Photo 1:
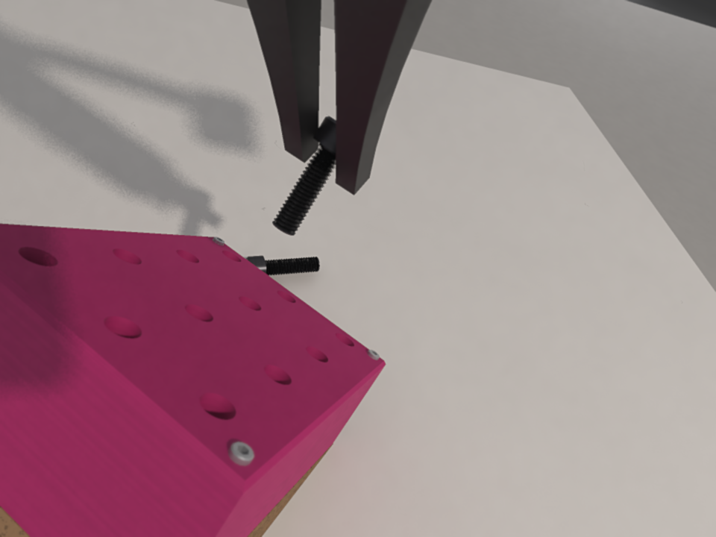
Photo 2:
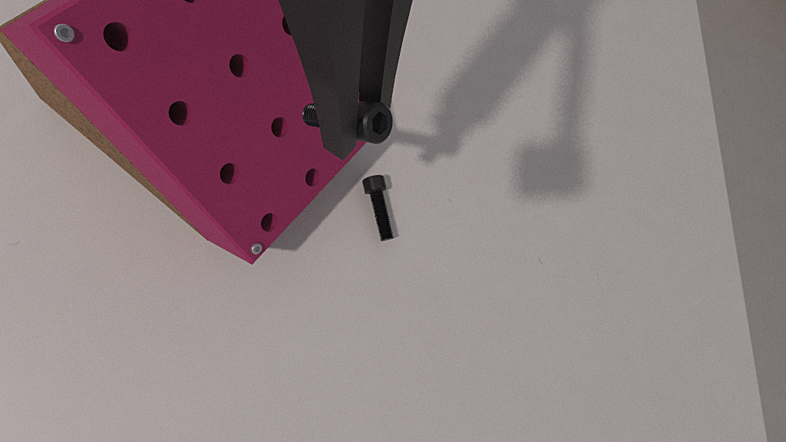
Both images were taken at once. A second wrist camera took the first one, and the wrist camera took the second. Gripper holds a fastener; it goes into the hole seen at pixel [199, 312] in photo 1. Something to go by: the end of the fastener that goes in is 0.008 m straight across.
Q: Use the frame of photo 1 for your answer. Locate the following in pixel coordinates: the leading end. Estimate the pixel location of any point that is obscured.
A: (283, 229)

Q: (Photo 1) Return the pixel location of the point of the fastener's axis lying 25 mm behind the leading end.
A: (326, 157)

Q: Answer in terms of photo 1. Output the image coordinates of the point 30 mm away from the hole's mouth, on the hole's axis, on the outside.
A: (252, 221)

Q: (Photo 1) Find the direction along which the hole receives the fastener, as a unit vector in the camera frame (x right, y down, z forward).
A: [-0.53, 0.83, 0.17]

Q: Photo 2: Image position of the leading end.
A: (310, 114)

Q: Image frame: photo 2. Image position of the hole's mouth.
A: (239, 65)

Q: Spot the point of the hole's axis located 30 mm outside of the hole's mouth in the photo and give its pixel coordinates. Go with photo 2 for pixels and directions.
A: (287, 67)

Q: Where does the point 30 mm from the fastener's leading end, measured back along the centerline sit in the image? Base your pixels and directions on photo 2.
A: (368, 122)

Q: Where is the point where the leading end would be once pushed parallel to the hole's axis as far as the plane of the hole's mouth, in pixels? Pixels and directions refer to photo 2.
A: (265, 108)

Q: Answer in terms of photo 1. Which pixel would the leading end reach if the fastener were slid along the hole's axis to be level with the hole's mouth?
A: (236, 308)

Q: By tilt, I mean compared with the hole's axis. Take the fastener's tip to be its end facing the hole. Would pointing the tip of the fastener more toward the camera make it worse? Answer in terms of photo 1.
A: No

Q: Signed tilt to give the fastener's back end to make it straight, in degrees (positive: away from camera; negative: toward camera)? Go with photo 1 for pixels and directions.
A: +2.2°

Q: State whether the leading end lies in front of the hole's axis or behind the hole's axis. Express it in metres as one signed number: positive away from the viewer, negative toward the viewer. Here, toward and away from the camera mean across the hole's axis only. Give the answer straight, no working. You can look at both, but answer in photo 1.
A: 0.0162
